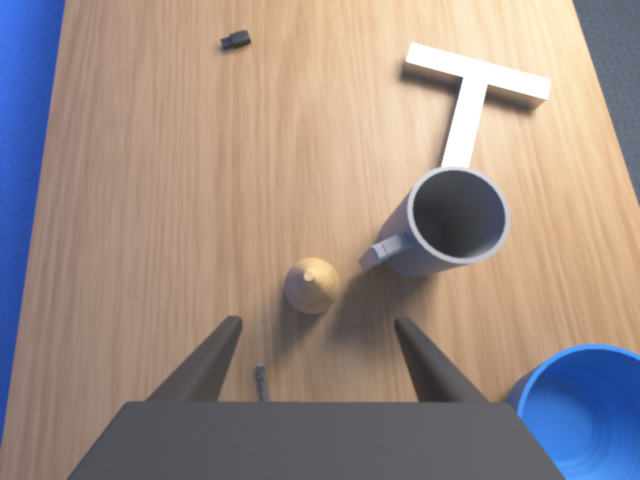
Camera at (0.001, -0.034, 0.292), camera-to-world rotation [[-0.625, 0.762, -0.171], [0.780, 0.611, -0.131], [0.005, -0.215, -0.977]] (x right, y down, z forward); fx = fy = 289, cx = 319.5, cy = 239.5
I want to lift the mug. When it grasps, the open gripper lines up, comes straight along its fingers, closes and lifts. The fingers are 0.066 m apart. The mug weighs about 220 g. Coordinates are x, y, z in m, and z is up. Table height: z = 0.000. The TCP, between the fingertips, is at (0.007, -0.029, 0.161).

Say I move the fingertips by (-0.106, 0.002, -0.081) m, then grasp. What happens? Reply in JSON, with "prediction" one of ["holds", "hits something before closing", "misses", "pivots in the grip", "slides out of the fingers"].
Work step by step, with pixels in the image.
Open fingertips: (363, 206) and (449, 207)
Their height above the table: 0.080 m
Way in: clear.
The fingers overlap it by 0.027 m from their tips.
Width at the pads: 0.006 m
Once gripped, the pads press on it about 10° from head-on.
Weight: about 220 g
Center of mass: (422, 235)
The pads can hold that.
Answer: {"prediction": "holds"}
